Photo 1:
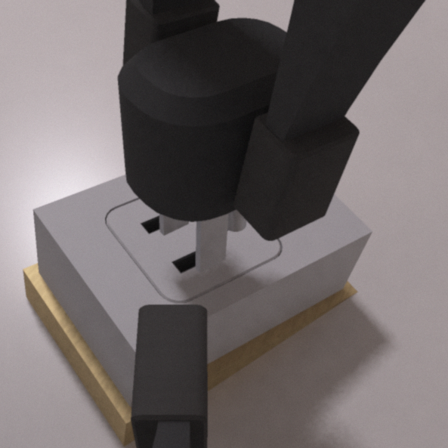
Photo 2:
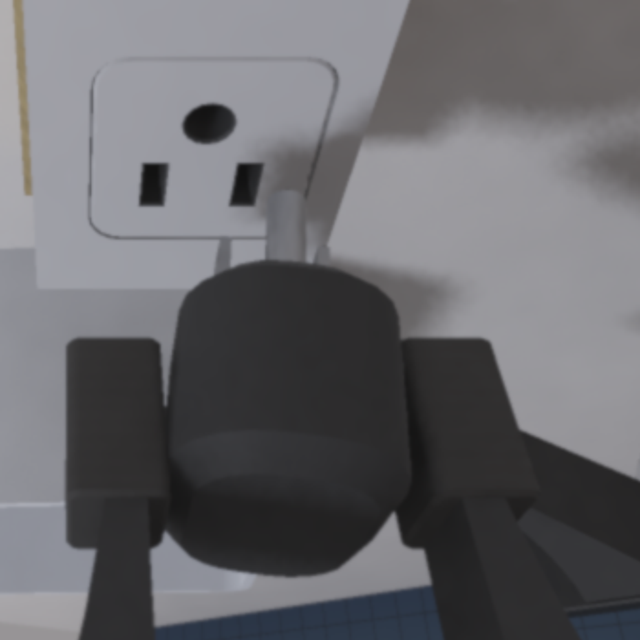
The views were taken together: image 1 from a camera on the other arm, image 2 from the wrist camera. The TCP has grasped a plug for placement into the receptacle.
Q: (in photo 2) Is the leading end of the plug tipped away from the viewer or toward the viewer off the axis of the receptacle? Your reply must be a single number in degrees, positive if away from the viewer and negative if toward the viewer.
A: -1

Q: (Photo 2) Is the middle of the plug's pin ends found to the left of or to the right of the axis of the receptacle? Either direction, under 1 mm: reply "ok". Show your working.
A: Leading end at (277, 229), receptacle at (204, 158)
Gap along the axis ≈ 9.7 mm
Pushed straight in, it lands at (268, 176)
Its miss has a component of 60.6 px to the right
Scale that way ≈ 7.59 px/mm
Offset = 60.6 / 7.59 = 8.0 mm
So: right

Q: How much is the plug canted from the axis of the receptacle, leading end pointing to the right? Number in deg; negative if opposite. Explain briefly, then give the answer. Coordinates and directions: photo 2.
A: Leading end at (277, 229)
30 mm back along its center line: (274, 437)
If it were straight, that would be at (313, 433)
The difference has a component of 39.5 px to the left
At about 9.25 px/mm, that's 39.5 / 9.25 = 4.3 mm
Its rear end leans asin(4.3 / 30) = 8° that way, so its leading end points to the right
So: +8

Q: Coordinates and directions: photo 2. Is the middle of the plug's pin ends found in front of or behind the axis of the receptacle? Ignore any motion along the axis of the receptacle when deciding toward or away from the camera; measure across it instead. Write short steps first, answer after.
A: Photo 2: leading end at (277, 229), receptacle at (204, 158)
Photo 1: leading end at (212, 236), receptacle at (194, 232)
Let g be the gap along the axis, d the offset away from photo 2's camera, and s the offset to the right in photo 2
s ≈ 8.0 mm
In photo 2 it looks 10.5 mm out along the axis: 0.7 g + 0.72 d - 0.03 s = 10.5
In photo 1 it looks -0.1 mm out along the axis: 0.67 g - 0.63 d - 0.4 s = -0.1
Solving: g = 9.7 mm, d = 5.4 mm
So: behind

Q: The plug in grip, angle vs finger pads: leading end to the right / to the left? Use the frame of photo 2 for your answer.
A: right

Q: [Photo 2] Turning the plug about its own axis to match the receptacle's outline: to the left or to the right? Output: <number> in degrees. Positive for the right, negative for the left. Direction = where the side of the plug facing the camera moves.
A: 0

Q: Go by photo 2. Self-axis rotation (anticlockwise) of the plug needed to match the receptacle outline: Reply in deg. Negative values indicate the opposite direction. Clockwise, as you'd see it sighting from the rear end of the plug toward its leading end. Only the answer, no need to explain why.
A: 0

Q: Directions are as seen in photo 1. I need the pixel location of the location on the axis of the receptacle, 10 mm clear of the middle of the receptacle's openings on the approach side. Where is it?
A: (200, 201)

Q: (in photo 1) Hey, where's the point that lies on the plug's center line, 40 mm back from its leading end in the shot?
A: (220, 59)

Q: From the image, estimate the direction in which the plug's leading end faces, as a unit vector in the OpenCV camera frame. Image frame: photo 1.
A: [-0.02, 0.66, 0.75]

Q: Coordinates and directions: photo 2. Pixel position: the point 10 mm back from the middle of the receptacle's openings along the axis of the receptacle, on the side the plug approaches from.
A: (210, 213)

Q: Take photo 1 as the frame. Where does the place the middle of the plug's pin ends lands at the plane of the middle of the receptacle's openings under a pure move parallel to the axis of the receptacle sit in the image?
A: (205, 265)

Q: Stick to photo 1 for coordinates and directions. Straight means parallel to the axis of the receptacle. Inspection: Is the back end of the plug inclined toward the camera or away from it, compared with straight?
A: The back end is inclined 4° away from the camera.

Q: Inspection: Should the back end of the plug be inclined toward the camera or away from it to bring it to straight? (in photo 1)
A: The back end should be inclined 4° toward the camera.

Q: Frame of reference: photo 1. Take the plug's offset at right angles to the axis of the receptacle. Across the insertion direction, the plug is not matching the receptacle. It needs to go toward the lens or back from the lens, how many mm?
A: Back from the lens, 8.8 mm.

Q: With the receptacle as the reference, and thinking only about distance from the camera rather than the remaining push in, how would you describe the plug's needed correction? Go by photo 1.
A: Further from the camera
